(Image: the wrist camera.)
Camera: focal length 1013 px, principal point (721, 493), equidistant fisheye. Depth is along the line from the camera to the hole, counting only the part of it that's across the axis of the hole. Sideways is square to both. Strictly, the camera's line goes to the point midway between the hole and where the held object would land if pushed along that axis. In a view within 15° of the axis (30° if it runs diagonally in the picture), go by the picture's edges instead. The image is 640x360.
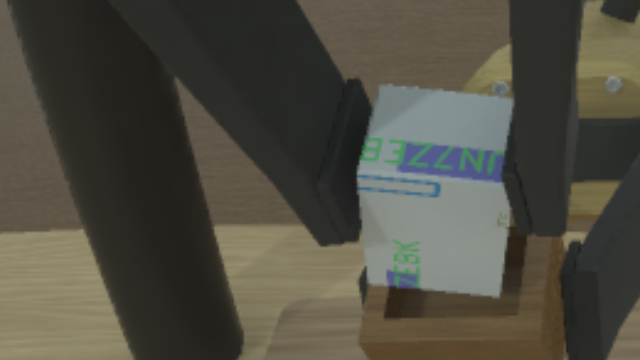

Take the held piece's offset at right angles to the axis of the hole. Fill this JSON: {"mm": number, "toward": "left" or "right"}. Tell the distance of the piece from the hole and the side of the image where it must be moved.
{"mm": 1.1, "toward": "right"}
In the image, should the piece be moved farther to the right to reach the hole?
Yes
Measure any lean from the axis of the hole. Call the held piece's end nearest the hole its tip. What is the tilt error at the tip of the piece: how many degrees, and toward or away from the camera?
7.2° away from the camera
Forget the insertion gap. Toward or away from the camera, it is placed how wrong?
Too far away from the camera
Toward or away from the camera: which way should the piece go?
Toward the camera
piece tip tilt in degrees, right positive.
-12.8
